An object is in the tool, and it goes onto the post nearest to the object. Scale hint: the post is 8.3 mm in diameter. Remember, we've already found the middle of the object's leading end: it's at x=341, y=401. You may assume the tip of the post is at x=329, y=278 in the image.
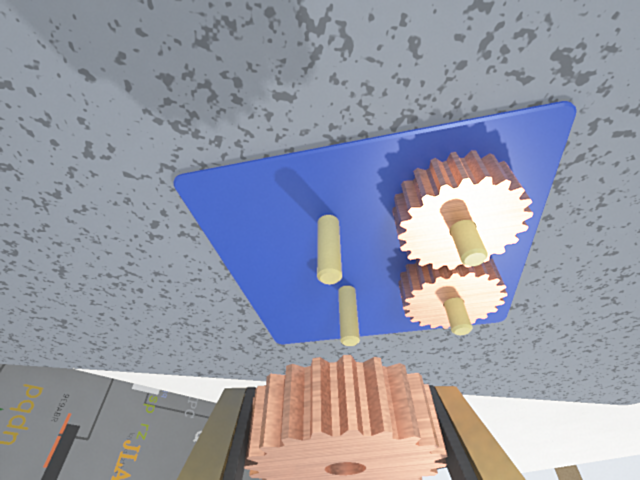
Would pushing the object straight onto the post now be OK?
Not yet. Swing the object's back end 5° further from the camera, pivoting on its leading end. Move the object 2.2 mm to the left and 2.0 mm further from the camera. Then guide it straight on.
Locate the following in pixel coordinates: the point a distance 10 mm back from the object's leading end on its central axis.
x=344, y=446
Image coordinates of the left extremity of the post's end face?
x=320, y=278
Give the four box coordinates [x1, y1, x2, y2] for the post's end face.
[320, 272, 339, 284]
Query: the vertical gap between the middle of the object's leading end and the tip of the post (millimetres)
39.8
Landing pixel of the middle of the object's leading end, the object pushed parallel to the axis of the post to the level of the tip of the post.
x=336, y=274
